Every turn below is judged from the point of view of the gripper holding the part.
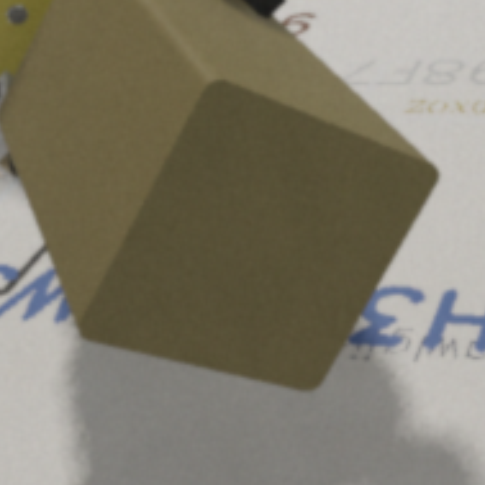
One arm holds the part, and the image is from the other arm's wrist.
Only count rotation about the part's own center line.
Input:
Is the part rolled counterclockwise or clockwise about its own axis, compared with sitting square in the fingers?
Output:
clockwise
